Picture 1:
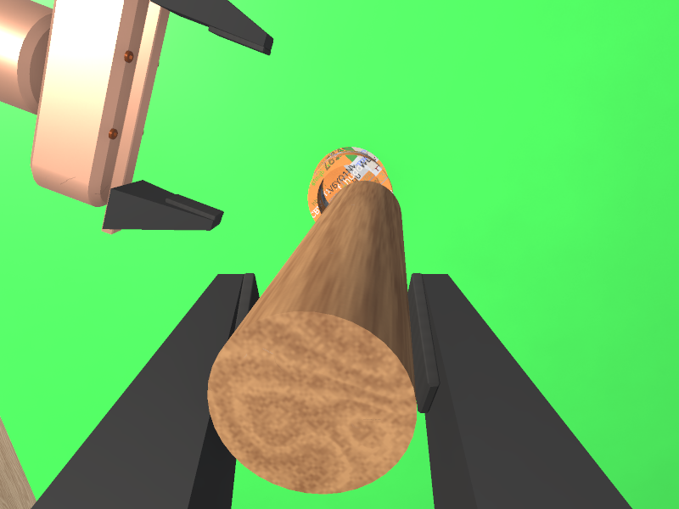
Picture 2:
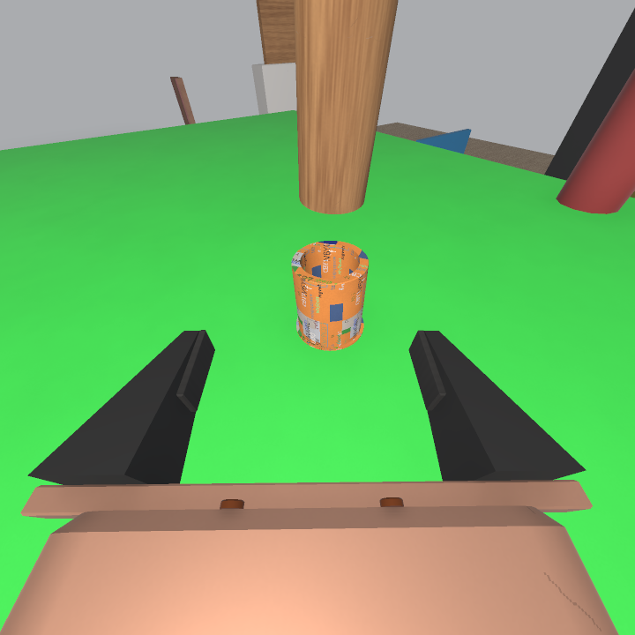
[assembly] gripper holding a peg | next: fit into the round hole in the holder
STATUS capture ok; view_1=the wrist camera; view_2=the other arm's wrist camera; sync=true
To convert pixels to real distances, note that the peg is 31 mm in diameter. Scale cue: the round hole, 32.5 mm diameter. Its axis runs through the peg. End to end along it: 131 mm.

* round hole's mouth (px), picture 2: [329, 260]

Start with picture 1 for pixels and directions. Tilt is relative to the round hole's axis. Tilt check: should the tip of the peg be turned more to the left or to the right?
left

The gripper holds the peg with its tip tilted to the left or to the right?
The tip is tilted to the right.

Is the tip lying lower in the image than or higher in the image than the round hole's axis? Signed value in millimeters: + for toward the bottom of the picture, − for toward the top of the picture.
3
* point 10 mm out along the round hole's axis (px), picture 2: [329, 243]
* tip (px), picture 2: [331, 197]
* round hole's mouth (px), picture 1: [350, 198]

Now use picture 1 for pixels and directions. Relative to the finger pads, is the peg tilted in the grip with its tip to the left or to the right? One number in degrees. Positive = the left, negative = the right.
-7
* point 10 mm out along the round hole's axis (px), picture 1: [350, 201]
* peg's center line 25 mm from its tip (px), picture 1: [360, 231]
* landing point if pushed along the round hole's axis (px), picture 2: [331, 253]
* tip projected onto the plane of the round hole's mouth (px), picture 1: [362, 205]
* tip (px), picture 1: [364, 217]
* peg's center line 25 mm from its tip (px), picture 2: [336, 136]
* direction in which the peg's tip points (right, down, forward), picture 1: [0.11, -0.29, 0.95]

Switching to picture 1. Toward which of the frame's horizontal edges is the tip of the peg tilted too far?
Toward the top edge

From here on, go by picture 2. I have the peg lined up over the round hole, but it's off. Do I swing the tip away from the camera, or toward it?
Toward the camera.

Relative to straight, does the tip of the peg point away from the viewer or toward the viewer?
away
